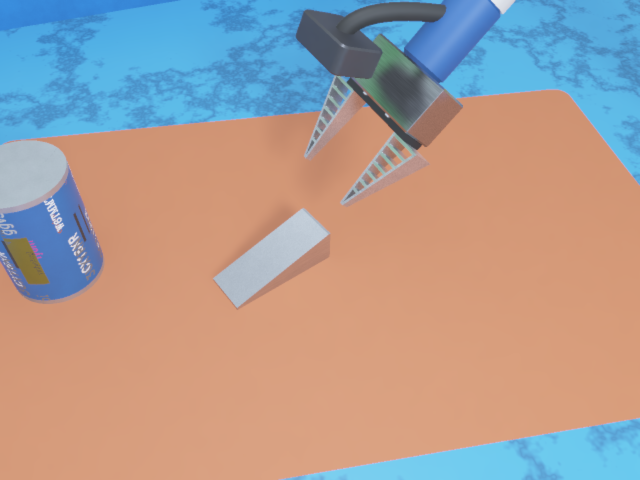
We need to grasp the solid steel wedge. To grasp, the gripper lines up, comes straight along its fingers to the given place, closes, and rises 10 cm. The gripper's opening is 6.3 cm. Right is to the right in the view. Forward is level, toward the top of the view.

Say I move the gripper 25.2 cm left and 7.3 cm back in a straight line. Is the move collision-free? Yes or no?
No
